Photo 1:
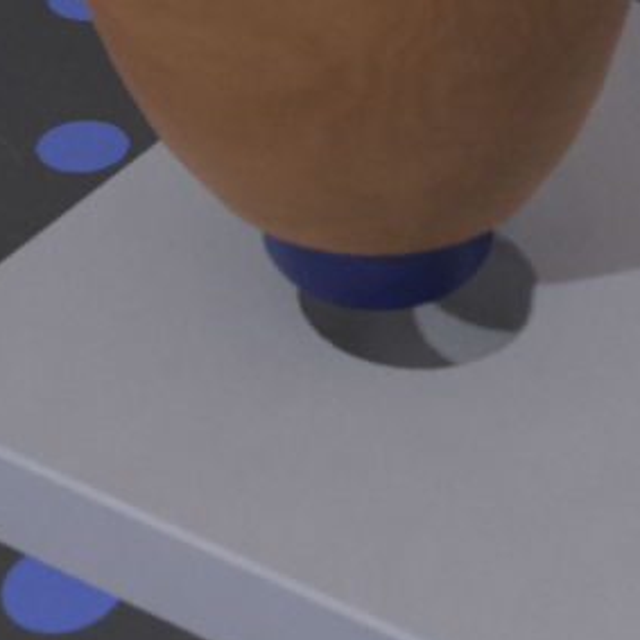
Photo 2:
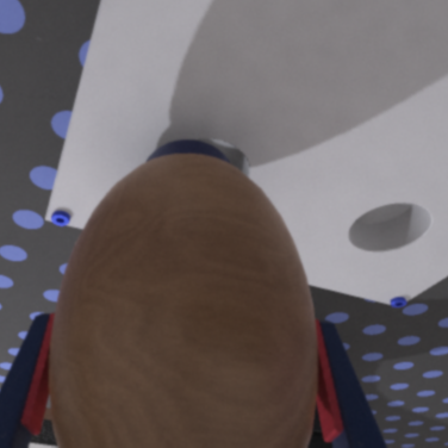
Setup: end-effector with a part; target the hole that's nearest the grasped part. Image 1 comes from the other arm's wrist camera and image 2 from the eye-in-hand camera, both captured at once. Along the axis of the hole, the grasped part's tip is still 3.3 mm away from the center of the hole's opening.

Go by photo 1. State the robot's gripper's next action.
Shift the part 4.7 mm right and 5.0 mm toward the camera. Then slide it straight in.
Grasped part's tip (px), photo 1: (379, 240)
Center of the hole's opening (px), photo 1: (420, 286)
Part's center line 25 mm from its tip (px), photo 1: (369, 58)
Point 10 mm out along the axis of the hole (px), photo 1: (418, 221)
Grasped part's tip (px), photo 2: (187, 171)
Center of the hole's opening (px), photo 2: (204, 173)
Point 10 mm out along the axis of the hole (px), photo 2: (205, 195)
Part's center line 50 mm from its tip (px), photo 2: (184, 325)
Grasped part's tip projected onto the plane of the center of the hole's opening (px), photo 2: (188, 164)
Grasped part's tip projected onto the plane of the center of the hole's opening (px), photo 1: (381, 261)
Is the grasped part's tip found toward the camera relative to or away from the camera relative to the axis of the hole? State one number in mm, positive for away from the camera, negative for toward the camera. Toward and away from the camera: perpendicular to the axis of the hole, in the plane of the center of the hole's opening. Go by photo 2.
-4.1
